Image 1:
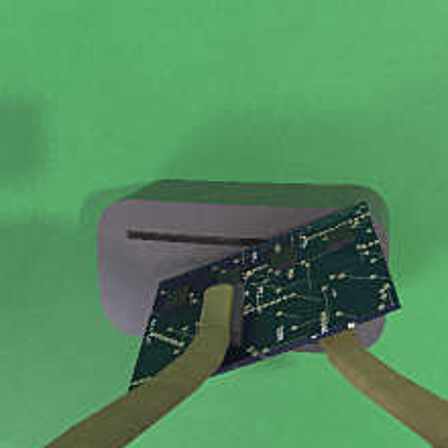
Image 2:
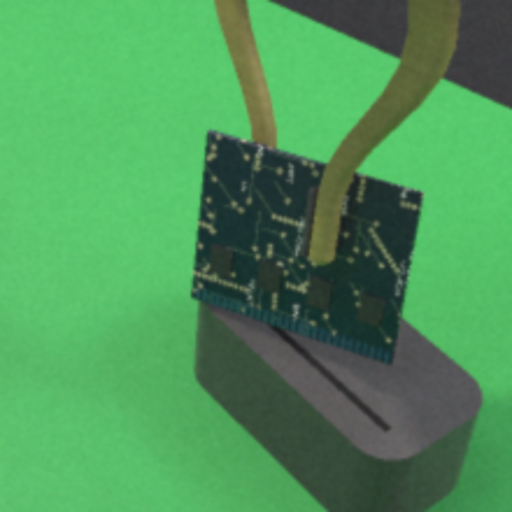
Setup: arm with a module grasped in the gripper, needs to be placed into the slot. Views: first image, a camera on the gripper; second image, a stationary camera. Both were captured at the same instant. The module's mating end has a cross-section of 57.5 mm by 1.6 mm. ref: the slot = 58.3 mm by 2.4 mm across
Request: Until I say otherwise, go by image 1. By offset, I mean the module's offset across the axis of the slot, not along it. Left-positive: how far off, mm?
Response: -9 mm

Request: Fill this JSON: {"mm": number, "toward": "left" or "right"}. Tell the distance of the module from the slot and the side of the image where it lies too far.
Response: {"mm": 9, "toward": "right"}

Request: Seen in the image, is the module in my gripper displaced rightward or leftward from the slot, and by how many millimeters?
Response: Rightward, 9 mm

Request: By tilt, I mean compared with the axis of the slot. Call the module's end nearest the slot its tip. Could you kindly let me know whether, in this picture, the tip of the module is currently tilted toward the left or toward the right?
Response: The tip is tilted toward the left.

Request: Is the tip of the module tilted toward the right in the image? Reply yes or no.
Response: no

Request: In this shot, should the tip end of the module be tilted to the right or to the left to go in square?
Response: It should be tilted to the right.

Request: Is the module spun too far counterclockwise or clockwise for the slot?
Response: Counterclockwise

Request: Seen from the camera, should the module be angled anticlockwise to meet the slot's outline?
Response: No

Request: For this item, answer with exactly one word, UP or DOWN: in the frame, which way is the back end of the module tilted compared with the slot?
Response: DOWN

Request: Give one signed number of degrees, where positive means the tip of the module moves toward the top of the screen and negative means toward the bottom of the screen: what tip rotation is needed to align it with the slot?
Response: -11

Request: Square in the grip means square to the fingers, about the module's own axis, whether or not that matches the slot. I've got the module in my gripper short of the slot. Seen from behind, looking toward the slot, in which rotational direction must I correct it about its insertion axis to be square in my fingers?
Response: Clockwise
